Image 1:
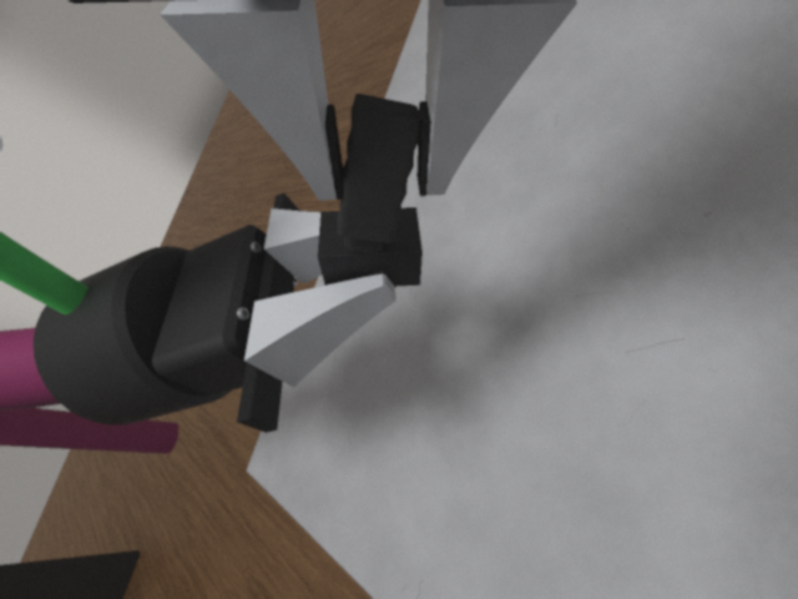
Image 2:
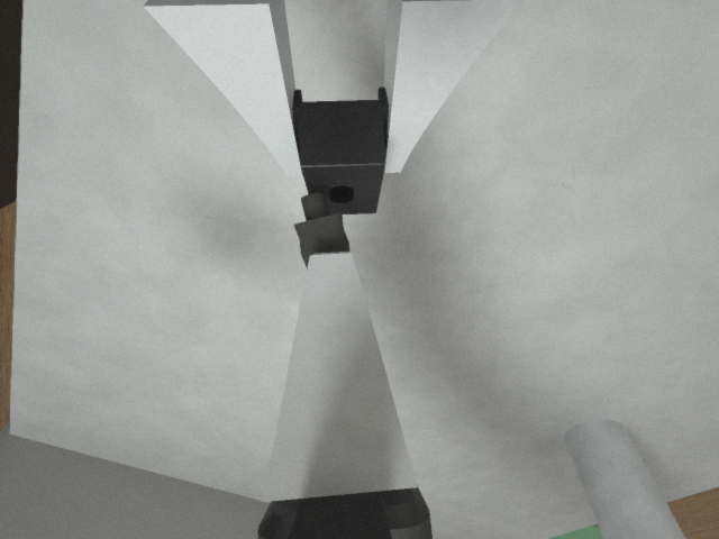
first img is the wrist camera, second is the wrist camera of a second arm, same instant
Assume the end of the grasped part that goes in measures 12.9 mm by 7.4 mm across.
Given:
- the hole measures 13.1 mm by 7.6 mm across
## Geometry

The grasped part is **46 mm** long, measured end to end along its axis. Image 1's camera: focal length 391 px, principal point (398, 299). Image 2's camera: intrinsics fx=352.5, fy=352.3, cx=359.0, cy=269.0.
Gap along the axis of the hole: 1.8 mm
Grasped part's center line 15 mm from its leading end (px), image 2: (325, 245)
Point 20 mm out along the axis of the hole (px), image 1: (367, 186)
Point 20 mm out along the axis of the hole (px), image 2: (344, 256)
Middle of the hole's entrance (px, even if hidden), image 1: (371, 232)
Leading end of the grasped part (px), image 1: (362, 246)
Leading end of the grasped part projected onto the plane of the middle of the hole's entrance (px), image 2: (313, 191)
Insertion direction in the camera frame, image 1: [0.00, 0.57, 0.82]
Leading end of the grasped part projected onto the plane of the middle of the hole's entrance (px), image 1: (362, 250)
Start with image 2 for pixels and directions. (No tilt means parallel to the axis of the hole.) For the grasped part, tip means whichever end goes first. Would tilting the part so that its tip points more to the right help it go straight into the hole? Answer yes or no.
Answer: yes
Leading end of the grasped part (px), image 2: (313, 197)
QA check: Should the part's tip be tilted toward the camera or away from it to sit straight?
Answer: The tip should be tilted 13° away from the camera.
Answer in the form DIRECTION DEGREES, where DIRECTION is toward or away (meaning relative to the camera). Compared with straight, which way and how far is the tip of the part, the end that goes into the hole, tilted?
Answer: toward 13
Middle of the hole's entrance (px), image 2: (341, 195)
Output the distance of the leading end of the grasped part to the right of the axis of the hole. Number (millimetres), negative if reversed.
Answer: -8.7
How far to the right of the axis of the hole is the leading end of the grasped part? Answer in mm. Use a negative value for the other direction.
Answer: -8.7
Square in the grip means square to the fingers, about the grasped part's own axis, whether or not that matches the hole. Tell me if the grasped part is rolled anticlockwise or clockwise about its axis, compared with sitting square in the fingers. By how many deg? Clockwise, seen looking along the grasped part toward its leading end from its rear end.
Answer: Anticlockwise, 2°
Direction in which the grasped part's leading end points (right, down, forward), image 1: [-0.21, 0.72, 0.66]
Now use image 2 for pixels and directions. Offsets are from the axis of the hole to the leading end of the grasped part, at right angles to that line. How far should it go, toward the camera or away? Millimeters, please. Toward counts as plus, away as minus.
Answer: -2.6 mm
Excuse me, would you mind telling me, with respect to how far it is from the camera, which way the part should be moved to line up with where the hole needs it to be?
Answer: Farther from the camera
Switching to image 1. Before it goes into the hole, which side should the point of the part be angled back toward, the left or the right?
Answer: It should be angled back toward the right.
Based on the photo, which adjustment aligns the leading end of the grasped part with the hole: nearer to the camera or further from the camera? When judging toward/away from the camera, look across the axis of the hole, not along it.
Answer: Further
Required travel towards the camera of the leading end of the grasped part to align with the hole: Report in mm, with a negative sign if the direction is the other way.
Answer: -8.4
